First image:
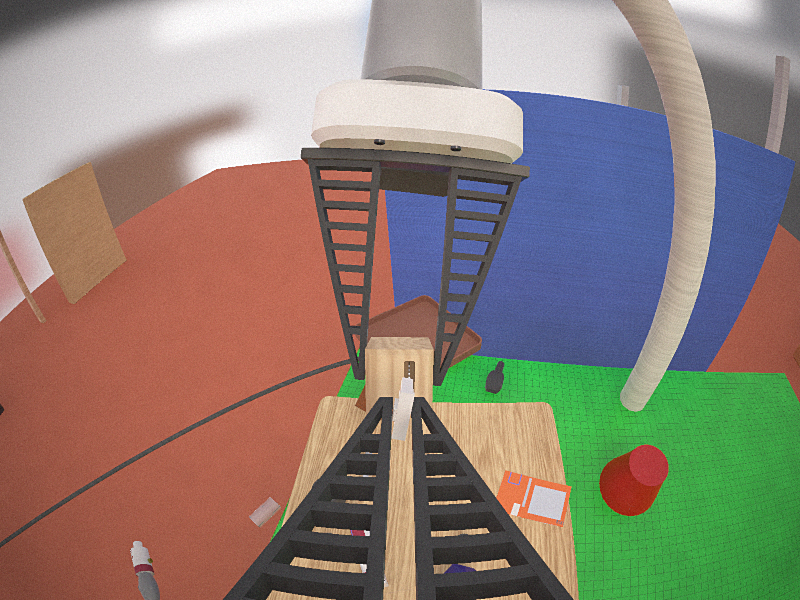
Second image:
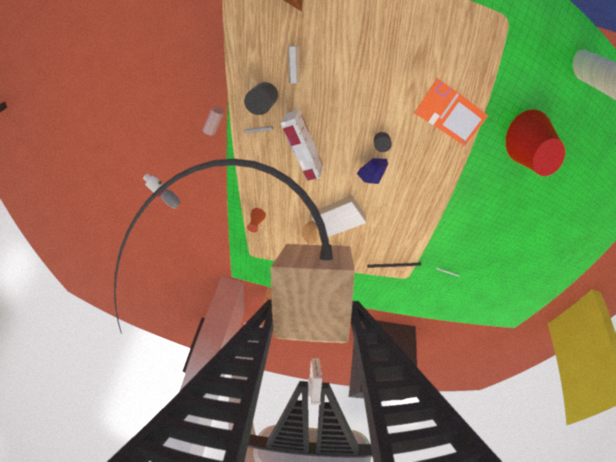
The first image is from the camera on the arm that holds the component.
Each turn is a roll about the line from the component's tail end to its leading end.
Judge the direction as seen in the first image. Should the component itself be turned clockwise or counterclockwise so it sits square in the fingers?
Counterclockwise
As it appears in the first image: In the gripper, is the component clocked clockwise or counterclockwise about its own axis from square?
Clockwise
